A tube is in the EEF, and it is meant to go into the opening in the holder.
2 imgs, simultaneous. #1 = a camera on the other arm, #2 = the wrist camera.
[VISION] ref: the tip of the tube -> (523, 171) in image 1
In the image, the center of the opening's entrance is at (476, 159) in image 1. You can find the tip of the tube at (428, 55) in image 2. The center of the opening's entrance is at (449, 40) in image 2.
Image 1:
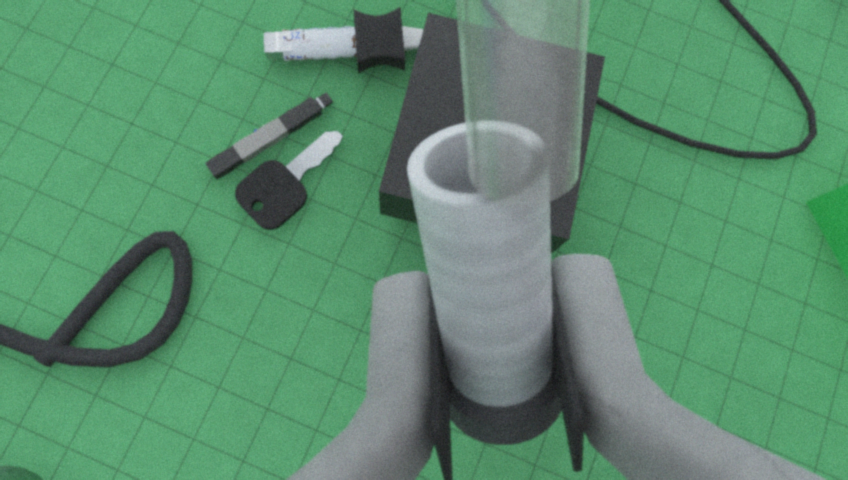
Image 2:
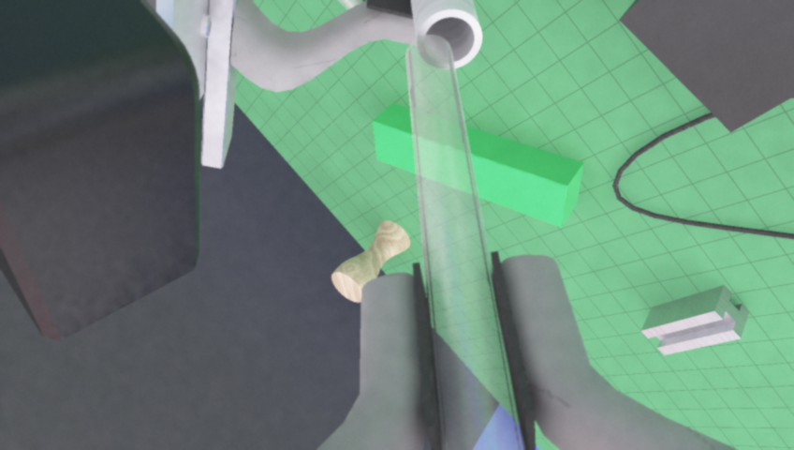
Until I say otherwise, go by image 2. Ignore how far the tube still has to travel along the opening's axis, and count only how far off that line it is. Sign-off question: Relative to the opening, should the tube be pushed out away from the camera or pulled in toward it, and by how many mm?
In toward the camera, 2.1 mm

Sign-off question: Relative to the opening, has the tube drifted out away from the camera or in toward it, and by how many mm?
Out away from the camera, 2.1 mm

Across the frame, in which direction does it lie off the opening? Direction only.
left

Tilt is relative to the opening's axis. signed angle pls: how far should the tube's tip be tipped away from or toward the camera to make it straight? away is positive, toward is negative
+2°
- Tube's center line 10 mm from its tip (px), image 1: (522, 68)
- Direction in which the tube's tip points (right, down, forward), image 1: [0.11, 0.74, 0.66]
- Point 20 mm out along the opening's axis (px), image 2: (461, 98)
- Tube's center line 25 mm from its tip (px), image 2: (439, 135)
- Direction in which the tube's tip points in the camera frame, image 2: [-0.04, -0.74, 0.67]
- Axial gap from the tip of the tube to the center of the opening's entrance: 0.3 mm
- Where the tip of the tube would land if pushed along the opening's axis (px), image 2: (428, 54)
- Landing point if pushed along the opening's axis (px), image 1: (523, 174)

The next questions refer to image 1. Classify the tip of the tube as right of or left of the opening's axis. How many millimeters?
4.1 mm right

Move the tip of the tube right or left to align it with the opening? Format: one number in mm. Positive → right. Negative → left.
-4.1
